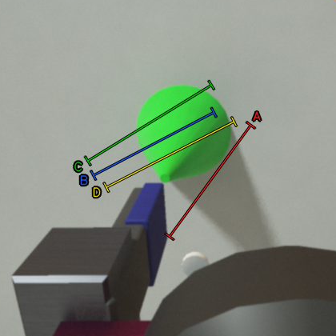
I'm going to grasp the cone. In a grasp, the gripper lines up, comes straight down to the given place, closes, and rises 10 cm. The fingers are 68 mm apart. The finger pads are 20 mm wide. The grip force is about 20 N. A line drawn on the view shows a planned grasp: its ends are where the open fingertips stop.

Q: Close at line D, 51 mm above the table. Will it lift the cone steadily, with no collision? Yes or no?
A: Yes
